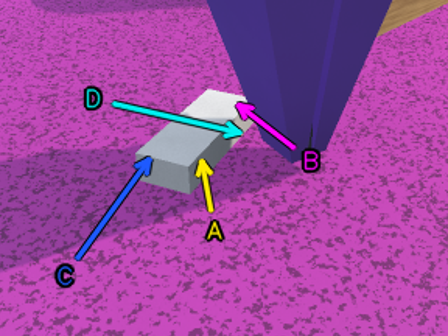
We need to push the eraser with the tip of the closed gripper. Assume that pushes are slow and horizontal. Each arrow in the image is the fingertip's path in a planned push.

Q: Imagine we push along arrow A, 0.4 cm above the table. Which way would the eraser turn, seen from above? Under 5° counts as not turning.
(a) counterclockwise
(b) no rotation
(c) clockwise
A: c
